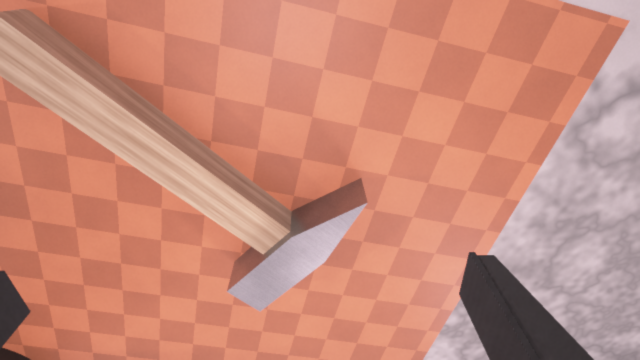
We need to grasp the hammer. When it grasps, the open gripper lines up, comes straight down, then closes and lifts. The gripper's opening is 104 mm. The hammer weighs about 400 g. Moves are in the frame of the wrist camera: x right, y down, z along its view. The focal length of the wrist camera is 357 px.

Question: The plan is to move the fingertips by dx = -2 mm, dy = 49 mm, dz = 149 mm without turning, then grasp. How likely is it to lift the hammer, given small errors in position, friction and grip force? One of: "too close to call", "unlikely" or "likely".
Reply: unlikely
